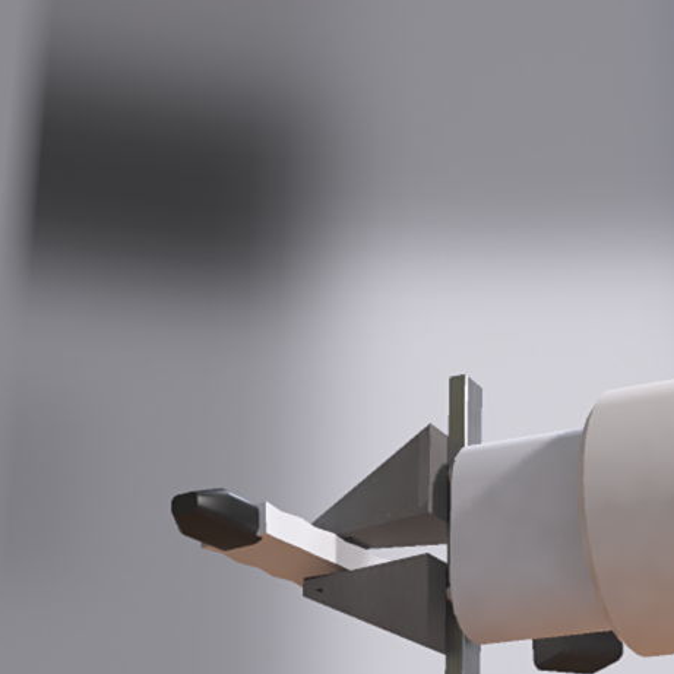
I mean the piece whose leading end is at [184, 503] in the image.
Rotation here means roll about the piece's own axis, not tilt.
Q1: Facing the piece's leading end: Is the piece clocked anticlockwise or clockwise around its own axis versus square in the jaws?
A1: Anticlockwise
